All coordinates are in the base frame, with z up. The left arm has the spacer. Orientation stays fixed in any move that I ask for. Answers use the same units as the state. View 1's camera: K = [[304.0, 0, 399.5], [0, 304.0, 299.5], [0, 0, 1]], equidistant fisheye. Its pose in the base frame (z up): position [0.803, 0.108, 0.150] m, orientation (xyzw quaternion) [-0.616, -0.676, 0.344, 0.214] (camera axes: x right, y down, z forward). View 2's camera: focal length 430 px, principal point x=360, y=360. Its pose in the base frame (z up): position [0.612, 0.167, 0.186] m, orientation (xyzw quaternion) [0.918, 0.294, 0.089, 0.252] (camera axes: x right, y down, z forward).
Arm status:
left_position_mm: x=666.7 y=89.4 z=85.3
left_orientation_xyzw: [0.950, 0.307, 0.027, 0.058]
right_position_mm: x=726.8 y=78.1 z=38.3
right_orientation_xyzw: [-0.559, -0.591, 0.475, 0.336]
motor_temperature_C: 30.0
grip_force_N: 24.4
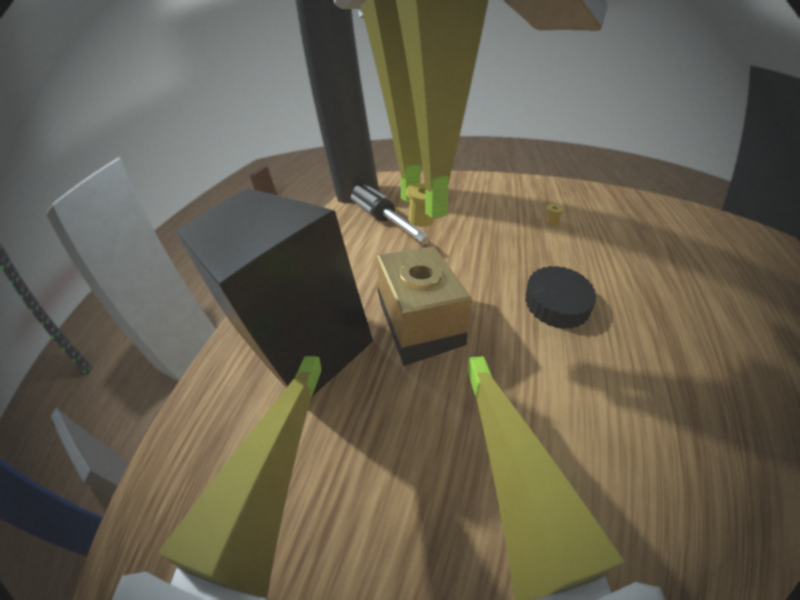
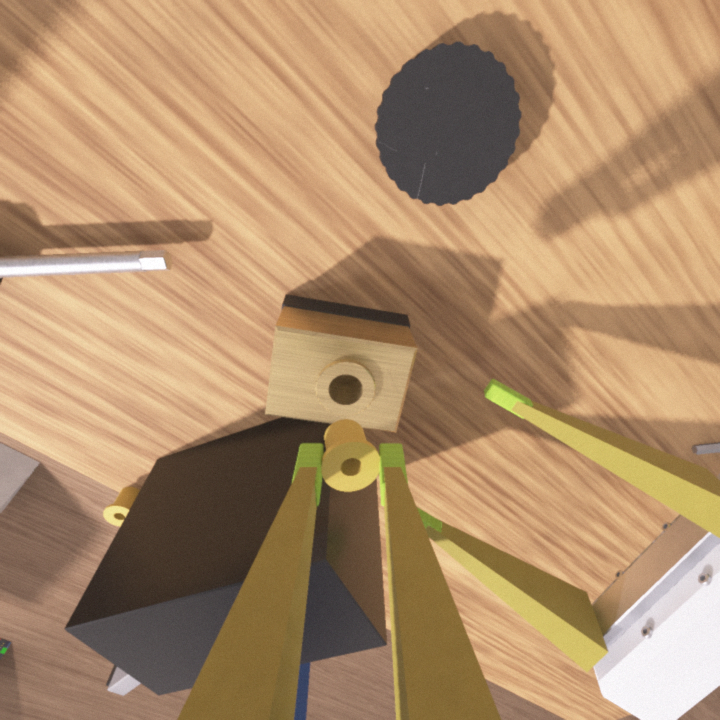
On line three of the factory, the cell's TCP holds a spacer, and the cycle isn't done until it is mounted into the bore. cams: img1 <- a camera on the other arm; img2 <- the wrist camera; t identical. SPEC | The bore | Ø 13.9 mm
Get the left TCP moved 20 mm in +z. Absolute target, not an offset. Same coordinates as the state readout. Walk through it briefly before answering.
Now at x=666.7 y=89.4 z=85.3
Move by x=0.0 y=0.0 z=20.0
x: 666.7 + 0.0 = 666.7
y: 89.4 + 0.0 = 89.4
z: 85.3 + 20.0 = 105.3
So: x=666.7 y=89.4 z=105.3
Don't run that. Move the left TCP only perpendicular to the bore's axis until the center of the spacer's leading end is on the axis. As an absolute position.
x=667.1 y=90.2 z=85.2
